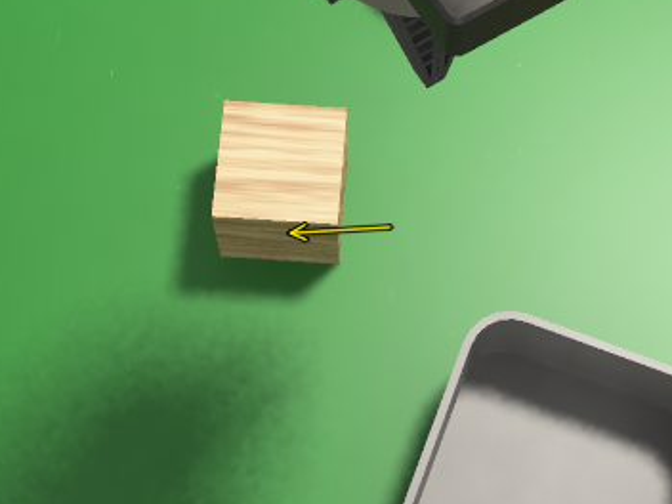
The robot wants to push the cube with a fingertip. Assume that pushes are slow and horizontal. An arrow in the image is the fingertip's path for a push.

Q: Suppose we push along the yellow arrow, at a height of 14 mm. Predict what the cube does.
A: It slides, and turns clockwise by about 40° (seen from above).
